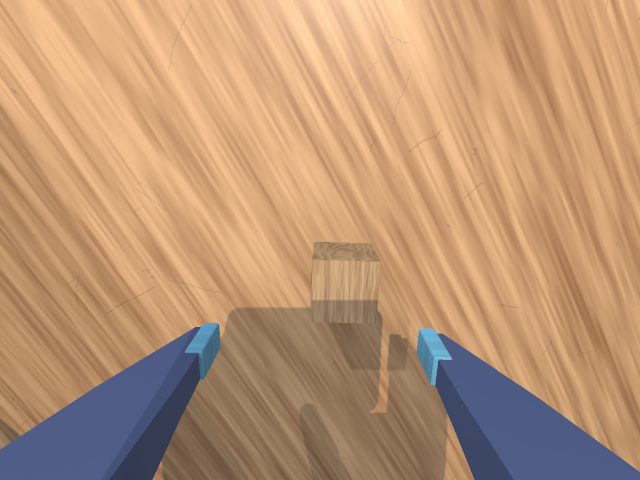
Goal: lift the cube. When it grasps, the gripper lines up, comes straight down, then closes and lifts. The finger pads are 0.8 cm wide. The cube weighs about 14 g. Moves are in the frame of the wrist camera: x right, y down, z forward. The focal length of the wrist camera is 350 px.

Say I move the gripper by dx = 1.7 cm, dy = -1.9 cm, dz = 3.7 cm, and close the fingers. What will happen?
It's held firmly, and lifts cleanly.
